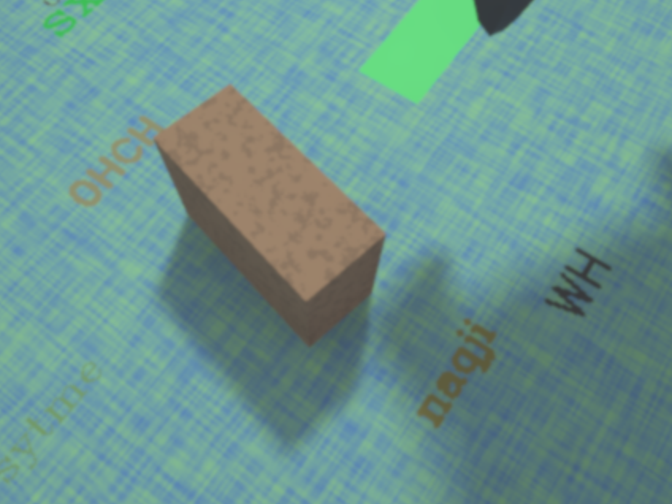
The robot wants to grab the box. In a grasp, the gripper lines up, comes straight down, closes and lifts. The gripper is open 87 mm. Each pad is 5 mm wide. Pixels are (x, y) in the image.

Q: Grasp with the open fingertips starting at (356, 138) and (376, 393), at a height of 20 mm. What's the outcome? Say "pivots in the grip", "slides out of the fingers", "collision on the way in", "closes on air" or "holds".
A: slides out of the fingers
